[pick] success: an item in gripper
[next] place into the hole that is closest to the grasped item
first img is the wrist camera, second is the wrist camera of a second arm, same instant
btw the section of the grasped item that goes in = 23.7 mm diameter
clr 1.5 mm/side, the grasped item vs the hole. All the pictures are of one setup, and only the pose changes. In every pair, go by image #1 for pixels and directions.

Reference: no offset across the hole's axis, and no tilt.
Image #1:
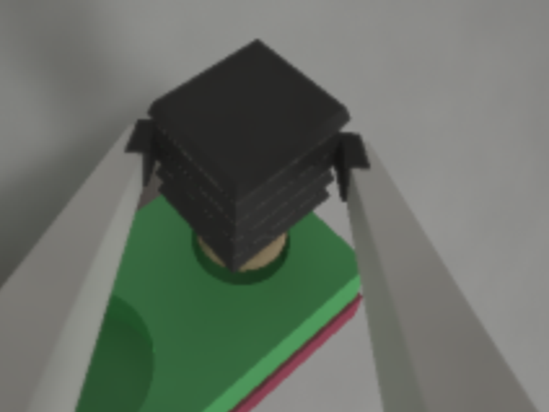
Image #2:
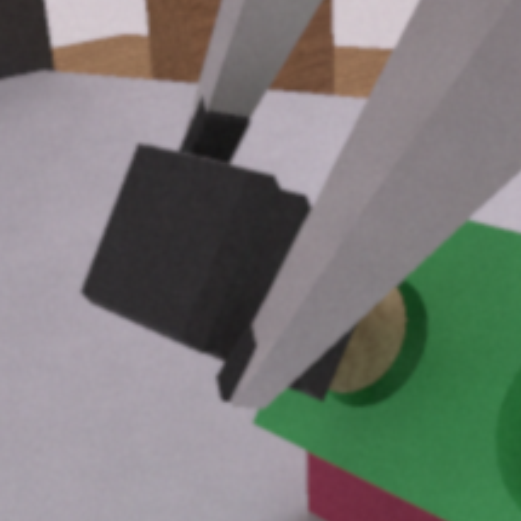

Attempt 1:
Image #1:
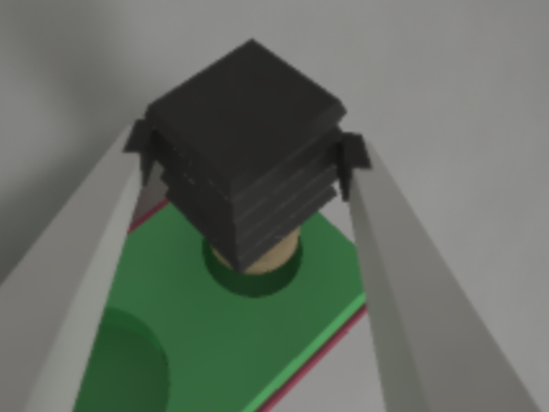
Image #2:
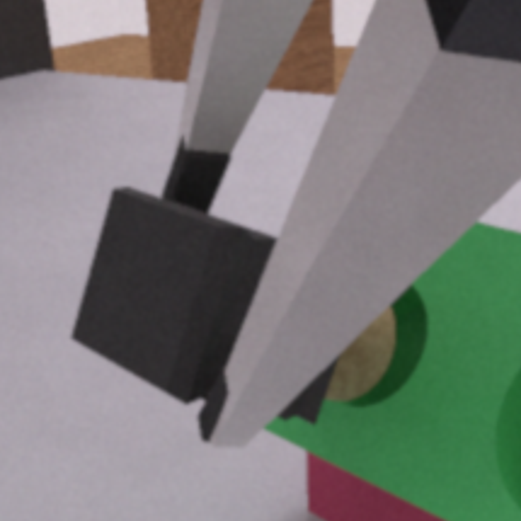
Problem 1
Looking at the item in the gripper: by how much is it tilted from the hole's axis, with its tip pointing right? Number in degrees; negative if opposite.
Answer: +5

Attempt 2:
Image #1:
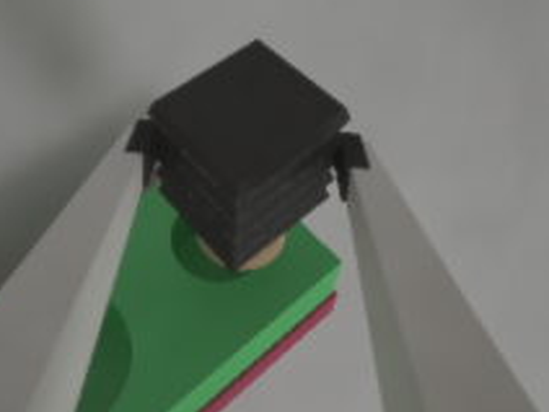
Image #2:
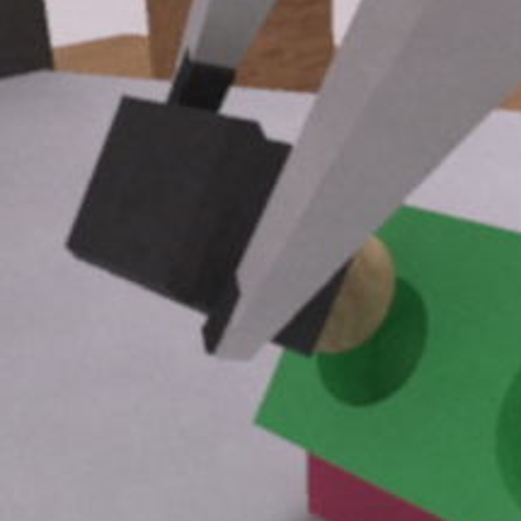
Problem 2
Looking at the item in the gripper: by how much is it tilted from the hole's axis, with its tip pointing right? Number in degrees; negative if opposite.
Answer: 0
